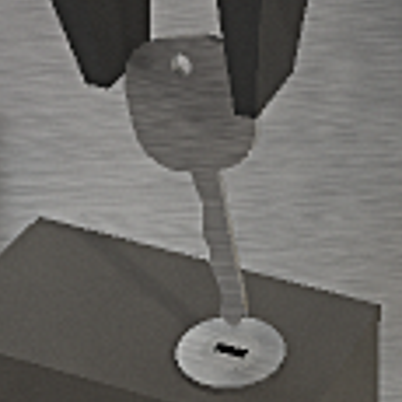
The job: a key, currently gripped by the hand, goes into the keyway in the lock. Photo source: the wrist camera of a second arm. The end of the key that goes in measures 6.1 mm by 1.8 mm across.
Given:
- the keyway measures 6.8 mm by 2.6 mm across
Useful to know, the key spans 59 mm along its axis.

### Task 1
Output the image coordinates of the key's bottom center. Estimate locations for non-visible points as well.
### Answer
x=235, y=324
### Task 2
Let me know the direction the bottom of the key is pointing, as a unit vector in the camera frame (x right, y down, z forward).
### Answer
[0.13, 0.93, 0.34]
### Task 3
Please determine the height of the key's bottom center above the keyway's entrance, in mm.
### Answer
7 mm
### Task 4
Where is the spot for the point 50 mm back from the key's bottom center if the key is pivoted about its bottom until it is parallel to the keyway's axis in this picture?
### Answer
x=223, y=112
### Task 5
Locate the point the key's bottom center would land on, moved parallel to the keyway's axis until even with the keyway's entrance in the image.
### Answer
x=237, y=351
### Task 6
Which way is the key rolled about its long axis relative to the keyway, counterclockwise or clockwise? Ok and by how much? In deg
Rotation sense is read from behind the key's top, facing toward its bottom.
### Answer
Can't tell exactly from this view: probably between 33 degrees clockwise and 9 degrees counterclockwise. A closer look or another angle would help.
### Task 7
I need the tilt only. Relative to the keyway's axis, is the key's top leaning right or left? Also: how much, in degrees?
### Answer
left, 7 degrees
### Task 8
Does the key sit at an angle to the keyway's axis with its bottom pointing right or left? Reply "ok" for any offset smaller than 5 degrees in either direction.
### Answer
right
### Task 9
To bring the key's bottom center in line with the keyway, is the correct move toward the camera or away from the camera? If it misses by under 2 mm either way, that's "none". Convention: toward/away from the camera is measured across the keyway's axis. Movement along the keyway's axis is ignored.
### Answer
none
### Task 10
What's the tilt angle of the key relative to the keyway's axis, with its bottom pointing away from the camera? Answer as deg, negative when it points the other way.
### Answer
-19
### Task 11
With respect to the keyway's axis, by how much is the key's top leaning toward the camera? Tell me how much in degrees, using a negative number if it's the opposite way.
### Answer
-19
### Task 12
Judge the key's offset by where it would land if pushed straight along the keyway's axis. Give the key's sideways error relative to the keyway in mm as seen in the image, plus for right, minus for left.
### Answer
+1 mm
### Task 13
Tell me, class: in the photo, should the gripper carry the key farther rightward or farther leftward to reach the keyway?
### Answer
It should carry it farther leftward.
